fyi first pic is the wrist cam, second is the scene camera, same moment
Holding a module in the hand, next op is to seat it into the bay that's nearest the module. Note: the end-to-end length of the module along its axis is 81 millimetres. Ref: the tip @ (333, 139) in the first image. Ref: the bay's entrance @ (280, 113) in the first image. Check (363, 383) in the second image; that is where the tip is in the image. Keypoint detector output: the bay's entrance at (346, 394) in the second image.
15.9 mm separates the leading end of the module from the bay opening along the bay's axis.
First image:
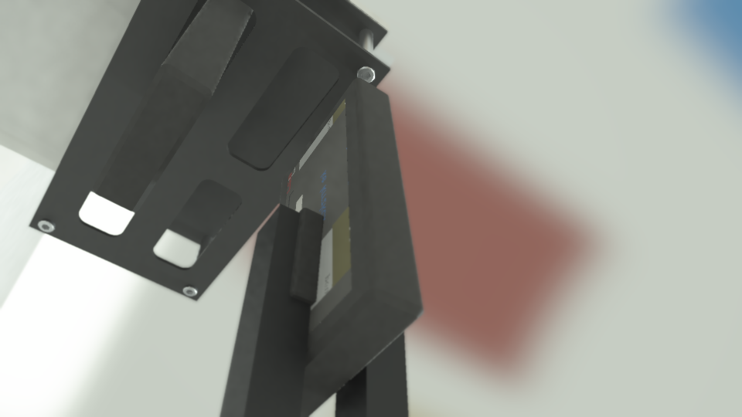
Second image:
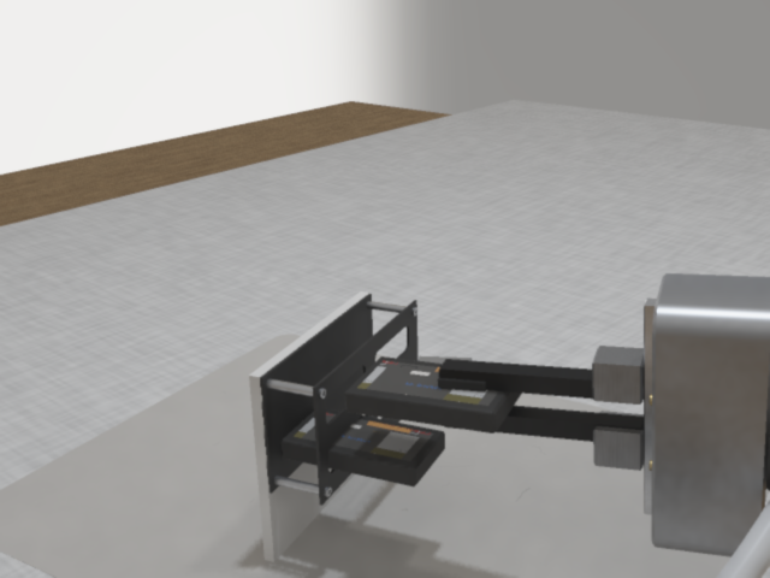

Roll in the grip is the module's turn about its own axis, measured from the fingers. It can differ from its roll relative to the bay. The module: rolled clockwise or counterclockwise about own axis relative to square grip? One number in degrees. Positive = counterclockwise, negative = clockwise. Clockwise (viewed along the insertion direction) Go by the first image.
0

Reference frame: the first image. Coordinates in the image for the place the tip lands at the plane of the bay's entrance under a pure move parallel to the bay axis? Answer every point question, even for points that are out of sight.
(335, 114)

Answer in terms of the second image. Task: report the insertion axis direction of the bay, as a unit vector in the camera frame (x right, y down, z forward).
[-0.91, -0.12, 0.40]

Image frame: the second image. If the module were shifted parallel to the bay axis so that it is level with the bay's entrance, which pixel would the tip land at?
(336, 378)

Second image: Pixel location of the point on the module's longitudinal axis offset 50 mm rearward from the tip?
(451, 394)

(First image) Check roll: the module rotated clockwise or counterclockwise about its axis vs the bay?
counterclockwise

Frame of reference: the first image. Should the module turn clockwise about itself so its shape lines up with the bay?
yes

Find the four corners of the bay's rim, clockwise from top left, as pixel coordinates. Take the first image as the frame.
(299, 41), (344, 73), (264, 174), (222, 150)

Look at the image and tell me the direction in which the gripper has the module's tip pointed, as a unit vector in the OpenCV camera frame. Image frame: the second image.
[-0.90, -0.08, 0.43]

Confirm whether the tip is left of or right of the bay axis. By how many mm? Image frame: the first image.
right, 17 mm

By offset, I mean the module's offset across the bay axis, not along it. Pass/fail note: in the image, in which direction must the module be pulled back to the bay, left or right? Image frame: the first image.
Left

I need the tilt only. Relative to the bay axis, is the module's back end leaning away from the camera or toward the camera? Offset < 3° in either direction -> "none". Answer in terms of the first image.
none

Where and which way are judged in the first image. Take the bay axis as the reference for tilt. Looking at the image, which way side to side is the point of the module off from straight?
Left

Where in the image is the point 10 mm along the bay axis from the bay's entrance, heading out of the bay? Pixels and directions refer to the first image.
(276, 129)

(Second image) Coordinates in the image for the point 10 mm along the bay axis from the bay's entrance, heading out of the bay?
(363, 397)

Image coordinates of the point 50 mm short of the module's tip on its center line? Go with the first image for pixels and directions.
(332, 255)

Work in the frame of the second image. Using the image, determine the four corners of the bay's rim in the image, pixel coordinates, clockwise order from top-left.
(325, 399), (365, 362), (366, 389), (326, 427)

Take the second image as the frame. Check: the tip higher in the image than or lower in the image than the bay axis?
higher

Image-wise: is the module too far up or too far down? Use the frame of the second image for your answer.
Too far up
